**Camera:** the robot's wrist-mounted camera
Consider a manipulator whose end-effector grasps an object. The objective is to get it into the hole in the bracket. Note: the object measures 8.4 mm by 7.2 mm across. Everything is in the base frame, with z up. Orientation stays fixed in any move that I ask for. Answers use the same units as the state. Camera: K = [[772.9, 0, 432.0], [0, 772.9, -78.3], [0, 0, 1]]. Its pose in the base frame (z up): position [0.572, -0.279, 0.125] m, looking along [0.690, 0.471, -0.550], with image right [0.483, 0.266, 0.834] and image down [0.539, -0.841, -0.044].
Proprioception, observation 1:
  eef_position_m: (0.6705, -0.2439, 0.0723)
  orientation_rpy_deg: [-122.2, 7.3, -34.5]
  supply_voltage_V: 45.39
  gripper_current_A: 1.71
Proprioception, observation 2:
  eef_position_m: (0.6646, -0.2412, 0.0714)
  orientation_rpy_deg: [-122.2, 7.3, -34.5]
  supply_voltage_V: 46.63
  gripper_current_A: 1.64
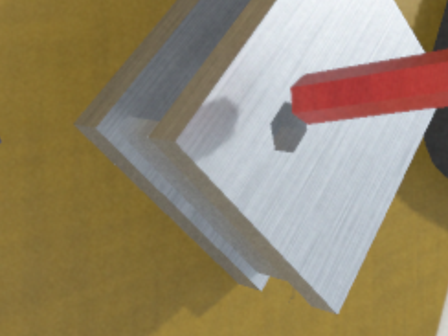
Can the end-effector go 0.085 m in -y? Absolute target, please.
(0.6646, -0.3262, 0.0714)
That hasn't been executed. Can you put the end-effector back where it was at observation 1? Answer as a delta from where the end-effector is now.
(0.0059, -0.0027, 0.0009)
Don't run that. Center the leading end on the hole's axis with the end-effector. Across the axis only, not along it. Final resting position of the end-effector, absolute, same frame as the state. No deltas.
(0.6707, -0.2445, 0.0714)
